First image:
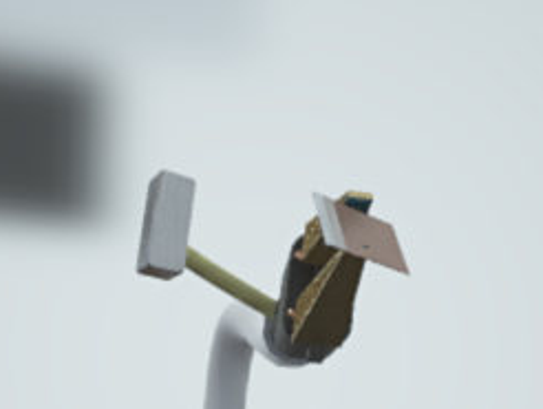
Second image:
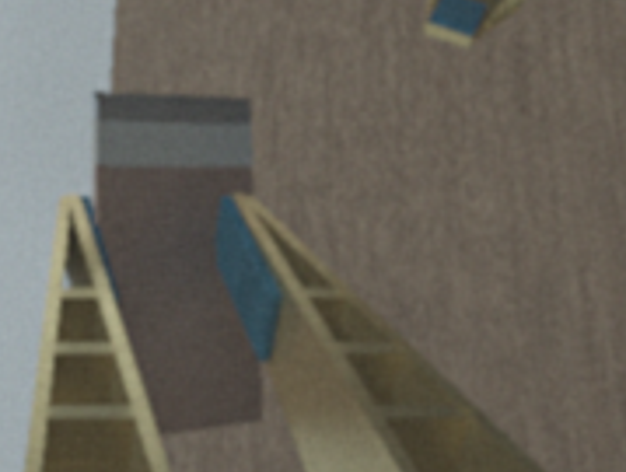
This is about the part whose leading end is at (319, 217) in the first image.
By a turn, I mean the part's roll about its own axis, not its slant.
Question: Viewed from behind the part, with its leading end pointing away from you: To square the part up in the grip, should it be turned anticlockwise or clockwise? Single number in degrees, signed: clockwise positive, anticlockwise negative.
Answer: -27.3
